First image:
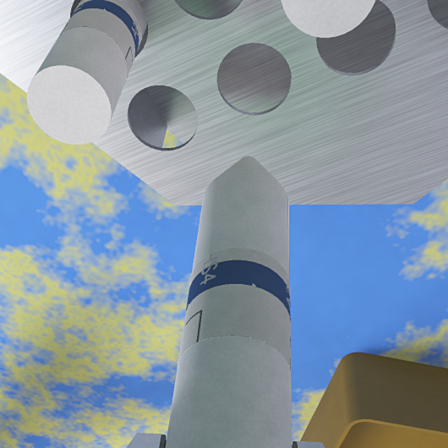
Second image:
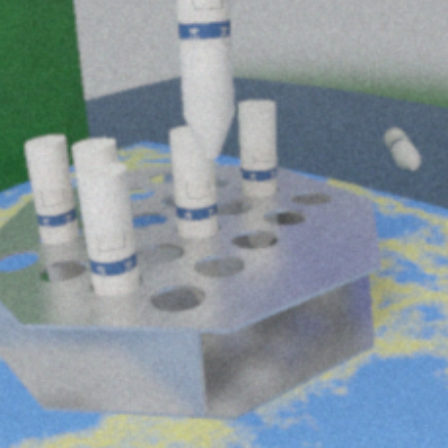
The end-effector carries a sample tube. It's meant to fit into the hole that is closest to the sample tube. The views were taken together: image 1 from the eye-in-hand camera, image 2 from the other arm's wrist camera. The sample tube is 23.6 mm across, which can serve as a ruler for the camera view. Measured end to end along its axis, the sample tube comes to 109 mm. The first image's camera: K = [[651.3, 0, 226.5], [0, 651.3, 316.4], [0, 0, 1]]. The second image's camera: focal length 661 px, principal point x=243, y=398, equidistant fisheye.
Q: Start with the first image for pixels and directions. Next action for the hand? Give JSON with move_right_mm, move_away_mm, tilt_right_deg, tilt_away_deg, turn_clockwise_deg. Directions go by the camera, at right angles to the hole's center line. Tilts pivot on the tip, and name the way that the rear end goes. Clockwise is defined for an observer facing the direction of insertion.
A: {"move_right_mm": 0.1, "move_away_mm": 0.9, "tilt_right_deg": 0, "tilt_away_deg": 0, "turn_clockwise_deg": 0}
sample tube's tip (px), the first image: x=248, y=164
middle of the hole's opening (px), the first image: x=254, y=80
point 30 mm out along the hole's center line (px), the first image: x=251, y=120
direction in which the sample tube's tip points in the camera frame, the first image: [0.06, -0.70, 0.71]
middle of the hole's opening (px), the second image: x=219, y=266
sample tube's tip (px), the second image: x=211, y=156
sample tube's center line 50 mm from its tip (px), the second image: x=206, y=55
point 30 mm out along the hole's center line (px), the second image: x=216, y=212
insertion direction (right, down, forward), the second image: [0.04, 0.80, 0.61]
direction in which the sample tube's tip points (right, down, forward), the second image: [0.04, 0.79, 0.61]
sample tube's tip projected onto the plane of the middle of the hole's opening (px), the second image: x=218, y=265
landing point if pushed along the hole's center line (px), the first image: x=253, y=77

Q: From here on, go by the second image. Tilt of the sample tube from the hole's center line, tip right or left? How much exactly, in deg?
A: 0°
